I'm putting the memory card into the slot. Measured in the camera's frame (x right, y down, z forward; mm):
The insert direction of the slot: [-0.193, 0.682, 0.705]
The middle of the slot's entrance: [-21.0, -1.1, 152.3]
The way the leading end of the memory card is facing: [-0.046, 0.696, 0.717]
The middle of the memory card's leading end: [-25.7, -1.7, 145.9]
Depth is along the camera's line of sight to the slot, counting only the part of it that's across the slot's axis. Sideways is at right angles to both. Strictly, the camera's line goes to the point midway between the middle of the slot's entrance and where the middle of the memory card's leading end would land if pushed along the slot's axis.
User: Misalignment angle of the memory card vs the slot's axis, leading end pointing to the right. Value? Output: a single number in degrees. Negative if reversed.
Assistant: 8.5
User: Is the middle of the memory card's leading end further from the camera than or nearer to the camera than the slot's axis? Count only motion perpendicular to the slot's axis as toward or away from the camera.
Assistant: Nearer
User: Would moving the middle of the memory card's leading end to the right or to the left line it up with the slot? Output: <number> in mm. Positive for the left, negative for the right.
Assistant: -5.8
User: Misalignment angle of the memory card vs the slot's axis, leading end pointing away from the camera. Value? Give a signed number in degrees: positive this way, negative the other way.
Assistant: -0.3
